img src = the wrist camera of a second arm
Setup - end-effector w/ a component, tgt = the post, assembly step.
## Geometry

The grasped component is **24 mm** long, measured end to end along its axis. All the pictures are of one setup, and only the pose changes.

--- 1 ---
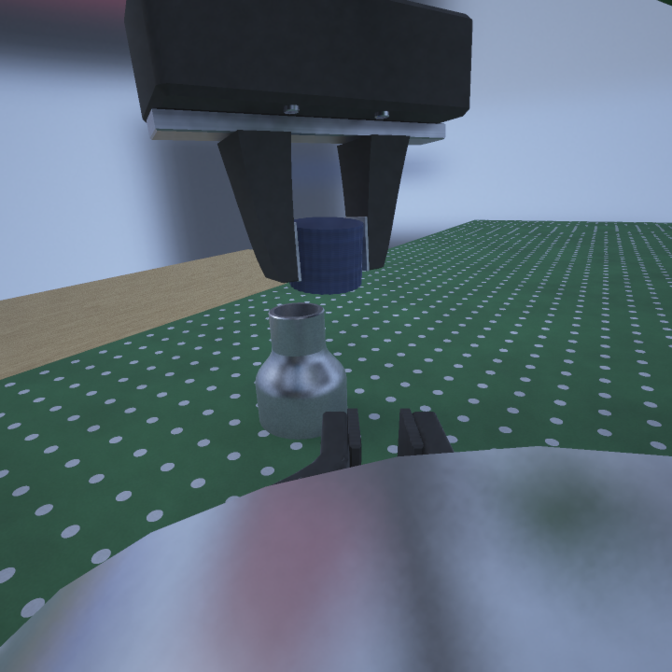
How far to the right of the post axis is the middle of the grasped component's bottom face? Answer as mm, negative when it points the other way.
12.8
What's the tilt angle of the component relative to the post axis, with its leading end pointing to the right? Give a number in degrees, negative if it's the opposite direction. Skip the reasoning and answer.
-2.0
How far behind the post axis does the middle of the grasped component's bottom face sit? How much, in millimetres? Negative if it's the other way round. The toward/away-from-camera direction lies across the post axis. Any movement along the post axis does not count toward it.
-2.6
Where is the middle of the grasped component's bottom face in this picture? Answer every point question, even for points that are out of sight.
[325, 282]
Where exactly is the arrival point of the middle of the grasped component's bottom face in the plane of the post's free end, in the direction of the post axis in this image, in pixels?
[326, 310]

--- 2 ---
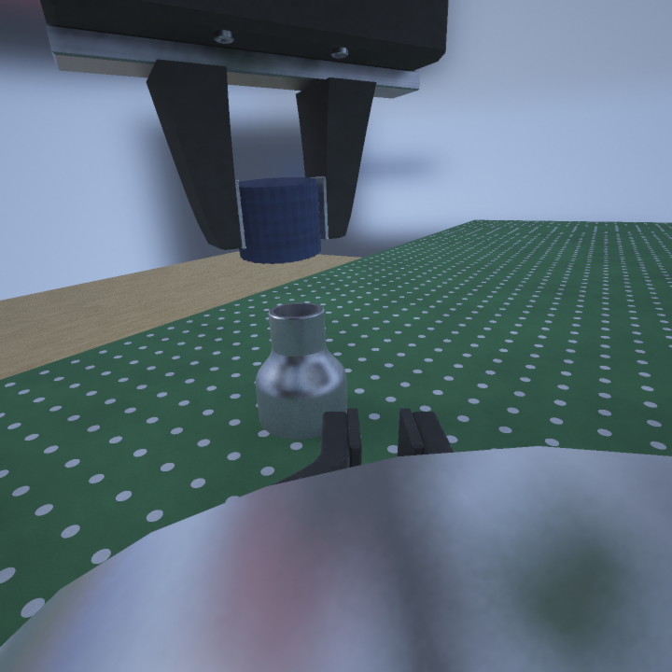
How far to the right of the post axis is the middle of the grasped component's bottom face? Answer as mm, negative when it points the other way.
-4.2
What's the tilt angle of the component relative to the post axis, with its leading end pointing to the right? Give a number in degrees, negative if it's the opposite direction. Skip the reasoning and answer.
1.2
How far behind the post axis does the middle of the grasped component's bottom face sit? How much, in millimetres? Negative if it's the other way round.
-14.8
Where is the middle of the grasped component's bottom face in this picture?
[281, 252]
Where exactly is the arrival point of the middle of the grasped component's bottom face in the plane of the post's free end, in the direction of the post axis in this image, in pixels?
[286, 321]

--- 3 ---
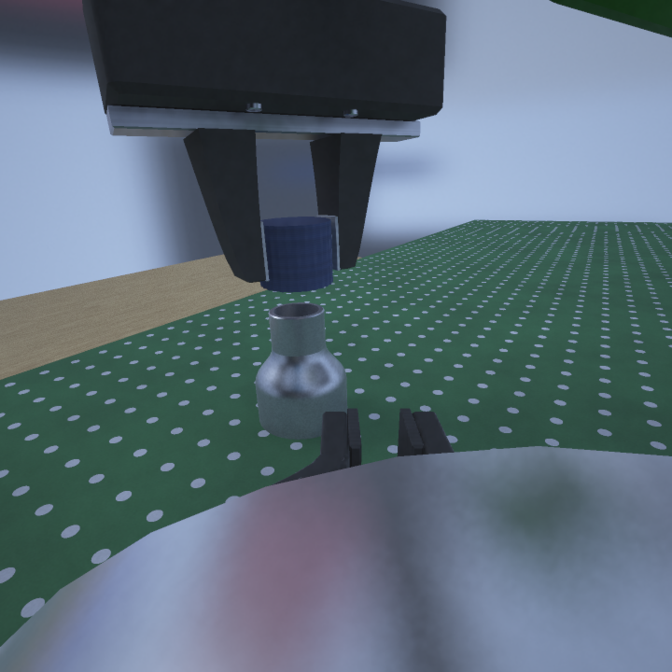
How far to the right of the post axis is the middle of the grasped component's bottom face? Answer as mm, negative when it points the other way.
1.1
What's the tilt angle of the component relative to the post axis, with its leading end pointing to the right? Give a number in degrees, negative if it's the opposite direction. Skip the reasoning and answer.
0.0
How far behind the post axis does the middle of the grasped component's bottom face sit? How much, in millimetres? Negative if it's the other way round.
-2.9
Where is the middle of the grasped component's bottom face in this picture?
[297, 282]
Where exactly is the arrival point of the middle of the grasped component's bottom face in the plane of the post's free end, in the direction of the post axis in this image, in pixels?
[299, 311]
